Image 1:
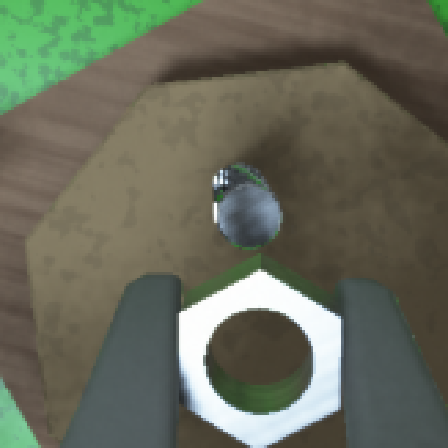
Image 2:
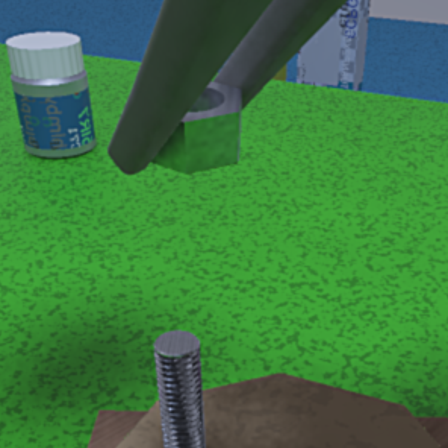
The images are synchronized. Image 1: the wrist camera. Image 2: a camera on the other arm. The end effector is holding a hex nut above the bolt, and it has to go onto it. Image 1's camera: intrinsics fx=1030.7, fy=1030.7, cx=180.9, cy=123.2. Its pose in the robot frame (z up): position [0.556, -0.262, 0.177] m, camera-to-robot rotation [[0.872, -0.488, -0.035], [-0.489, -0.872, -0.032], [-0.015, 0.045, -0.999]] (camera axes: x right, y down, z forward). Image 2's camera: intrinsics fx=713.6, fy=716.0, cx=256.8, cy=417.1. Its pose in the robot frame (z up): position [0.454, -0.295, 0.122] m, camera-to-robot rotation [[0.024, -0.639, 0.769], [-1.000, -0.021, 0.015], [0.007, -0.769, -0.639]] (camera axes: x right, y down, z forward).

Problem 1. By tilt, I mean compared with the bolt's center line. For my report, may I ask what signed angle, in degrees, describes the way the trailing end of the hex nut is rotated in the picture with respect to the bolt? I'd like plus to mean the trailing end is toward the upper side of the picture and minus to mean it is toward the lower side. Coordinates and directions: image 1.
-3°
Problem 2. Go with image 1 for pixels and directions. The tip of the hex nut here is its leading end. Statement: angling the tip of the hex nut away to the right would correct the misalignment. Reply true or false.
false
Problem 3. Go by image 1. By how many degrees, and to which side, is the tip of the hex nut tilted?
4° to the right
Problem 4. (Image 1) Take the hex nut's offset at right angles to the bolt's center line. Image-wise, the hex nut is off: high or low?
Low
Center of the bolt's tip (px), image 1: [249, 217]
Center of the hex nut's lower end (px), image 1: [259, 335]
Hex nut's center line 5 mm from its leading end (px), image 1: [259, 354]
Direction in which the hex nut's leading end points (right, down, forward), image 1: [0.08, -0.10, 0.99]
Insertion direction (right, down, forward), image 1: [0.02, -0.04, 1.00]
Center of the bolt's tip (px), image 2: [176, 342]
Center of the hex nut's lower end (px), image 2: [192, 150]
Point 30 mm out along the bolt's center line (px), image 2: [162, 164]
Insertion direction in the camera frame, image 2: [-0.01, 0.77, 0.64]
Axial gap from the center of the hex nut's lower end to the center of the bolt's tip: 33.2 mm
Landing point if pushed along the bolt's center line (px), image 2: [202, 354]
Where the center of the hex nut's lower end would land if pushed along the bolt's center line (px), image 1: [242, 265]
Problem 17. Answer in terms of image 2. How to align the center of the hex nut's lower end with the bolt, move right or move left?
Left
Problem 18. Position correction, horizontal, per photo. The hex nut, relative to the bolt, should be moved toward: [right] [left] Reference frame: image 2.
Left
